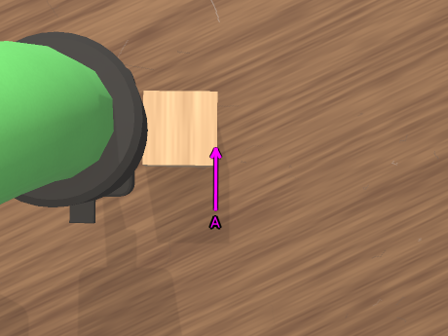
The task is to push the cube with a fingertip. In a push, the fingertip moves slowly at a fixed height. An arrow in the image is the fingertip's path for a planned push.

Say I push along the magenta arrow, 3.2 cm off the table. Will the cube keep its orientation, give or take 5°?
No.
